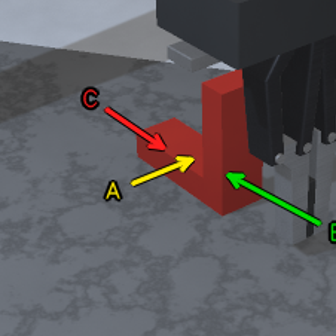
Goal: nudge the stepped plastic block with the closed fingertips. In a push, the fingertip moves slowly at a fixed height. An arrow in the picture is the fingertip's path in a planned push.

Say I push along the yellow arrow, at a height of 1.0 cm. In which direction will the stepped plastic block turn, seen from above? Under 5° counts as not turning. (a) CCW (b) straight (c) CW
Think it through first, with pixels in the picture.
The push goes from [133, 183] to [191, 159].
In the picture, it goes mostly right.
The center of mass is at [211, 150]. Projected to the push's height, it's at [212, 170].
The push's line passes above the center of mass.
Pushing right, above the center of mass, turns it clockwise.
Answer: c
